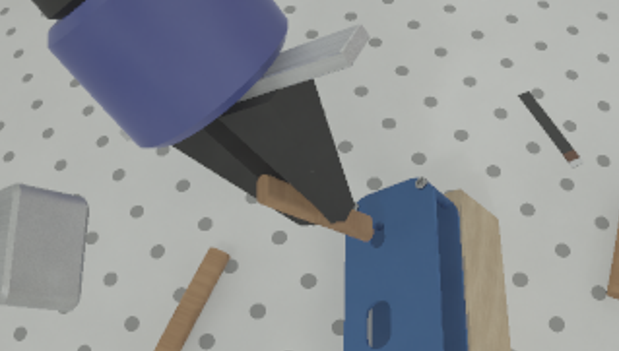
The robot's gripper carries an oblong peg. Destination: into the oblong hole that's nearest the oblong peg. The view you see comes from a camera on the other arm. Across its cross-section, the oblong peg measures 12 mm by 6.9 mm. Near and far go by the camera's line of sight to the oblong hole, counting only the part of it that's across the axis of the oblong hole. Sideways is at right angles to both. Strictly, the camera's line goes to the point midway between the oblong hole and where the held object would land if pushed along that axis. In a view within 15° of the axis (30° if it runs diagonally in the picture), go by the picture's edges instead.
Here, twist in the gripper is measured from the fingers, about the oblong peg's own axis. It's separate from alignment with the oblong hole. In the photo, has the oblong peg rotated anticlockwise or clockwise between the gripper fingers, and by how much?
It has rotated 15° anticlockwise between the fingers.
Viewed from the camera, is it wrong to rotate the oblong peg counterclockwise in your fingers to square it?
Yes
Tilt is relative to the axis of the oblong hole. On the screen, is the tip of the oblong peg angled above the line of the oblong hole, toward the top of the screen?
Yes
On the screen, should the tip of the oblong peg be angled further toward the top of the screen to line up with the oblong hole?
No
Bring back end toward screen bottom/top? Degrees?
Toward screen top, 9°
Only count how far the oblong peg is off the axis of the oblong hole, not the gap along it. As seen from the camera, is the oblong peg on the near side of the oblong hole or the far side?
near
